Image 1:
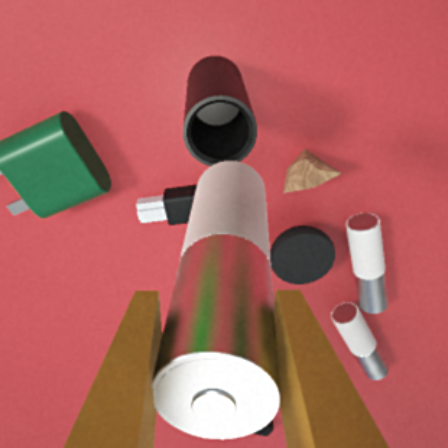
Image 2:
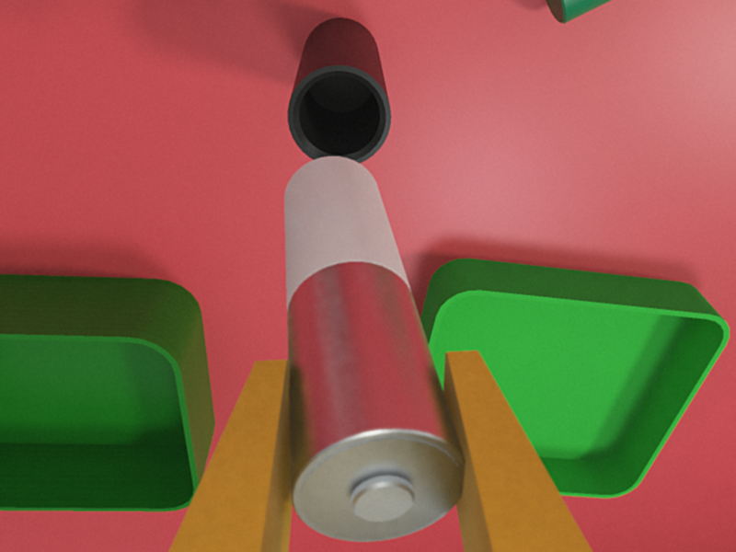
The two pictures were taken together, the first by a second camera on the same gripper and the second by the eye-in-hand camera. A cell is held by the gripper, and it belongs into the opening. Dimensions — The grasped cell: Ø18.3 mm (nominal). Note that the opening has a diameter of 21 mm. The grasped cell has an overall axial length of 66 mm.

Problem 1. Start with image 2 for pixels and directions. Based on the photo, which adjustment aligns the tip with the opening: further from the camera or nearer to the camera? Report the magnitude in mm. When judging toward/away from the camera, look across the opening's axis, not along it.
nearer, 0.9 mm
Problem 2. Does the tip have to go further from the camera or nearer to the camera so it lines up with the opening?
nearer
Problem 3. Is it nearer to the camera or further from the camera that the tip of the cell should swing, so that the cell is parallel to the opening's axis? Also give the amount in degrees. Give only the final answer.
further, 1.1°
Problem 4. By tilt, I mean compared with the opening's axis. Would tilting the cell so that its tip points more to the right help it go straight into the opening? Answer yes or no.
yes
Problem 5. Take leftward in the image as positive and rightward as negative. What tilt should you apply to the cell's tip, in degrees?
-5.6°
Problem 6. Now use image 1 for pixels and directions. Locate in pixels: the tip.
(230, 192)
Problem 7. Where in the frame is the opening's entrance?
(220, 133)
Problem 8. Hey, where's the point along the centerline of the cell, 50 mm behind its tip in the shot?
(220, 324)
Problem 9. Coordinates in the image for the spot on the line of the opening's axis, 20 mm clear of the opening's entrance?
(222, 156)
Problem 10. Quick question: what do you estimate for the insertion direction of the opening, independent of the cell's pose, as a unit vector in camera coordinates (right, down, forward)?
[-0.03, -0.55, 0.84]
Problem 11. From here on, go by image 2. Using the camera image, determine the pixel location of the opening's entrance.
(339, 118)
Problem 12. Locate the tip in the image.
(332, 200)
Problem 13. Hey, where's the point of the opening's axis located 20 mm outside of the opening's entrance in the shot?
(338, 147)
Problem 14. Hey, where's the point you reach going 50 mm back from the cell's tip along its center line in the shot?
(363, 387)
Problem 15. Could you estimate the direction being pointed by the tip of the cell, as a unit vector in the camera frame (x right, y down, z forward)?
[-0.13, -0.57, 0.81]
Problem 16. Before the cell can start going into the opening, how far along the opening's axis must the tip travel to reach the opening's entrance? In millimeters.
45.7 mm
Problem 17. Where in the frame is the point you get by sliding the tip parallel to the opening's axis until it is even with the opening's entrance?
(335, 121)
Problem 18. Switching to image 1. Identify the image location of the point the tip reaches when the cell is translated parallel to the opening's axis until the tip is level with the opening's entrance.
(223, 131)
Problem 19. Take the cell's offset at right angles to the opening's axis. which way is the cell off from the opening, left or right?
right
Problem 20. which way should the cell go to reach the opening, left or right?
left
